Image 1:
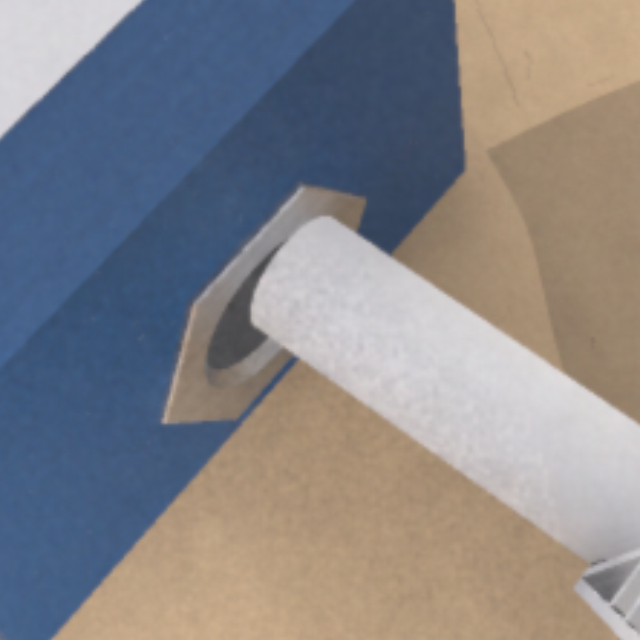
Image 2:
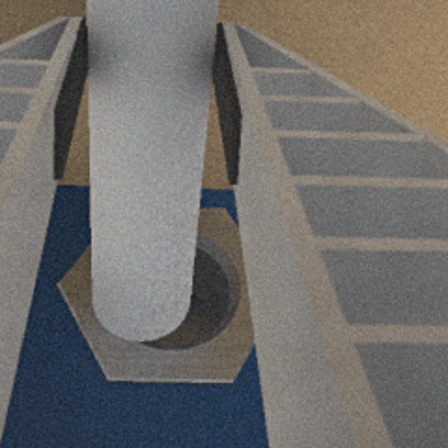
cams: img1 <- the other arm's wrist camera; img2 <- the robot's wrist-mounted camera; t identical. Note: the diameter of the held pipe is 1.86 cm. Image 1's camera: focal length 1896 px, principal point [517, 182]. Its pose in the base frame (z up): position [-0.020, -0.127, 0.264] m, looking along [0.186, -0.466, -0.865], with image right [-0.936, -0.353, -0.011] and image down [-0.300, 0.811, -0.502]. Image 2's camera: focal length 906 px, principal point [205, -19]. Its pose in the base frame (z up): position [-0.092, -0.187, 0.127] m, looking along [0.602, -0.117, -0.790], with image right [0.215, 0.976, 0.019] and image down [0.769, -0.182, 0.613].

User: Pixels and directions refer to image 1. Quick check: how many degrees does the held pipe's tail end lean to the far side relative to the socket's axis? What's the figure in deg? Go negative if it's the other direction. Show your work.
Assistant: If it were straight, the held pipe would be seen about 68° from end-on
It's seen about 68° from end-on
Its tail end leans 68 - 68 = 0°
=> 0
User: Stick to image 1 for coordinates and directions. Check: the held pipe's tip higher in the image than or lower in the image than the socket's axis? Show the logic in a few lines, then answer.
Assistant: Tip at [294, 272], socket at [269, 309]
Gap along the axis ≈ 0.2 mm
Pushed straight in, it lands at [293, 271]
Its miss has a component of 44.5 px toward the top of the picture
Scale that way ≈ 7.17 px/mm
Offset = 44.5 / 7.17 = 6.2 mm
=> Higher
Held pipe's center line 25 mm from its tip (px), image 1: [434, 369]
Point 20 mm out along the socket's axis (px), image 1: [380, 387]
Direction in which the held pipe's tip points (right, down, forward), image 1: [-0.80, -0.51, 0.31]
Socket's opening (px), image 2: [171, 285]
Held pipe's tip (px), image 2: [141, 295]
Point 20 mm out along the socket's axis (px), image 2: [176, 220]
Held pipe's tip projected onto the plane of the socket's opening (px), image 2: [141, 296]
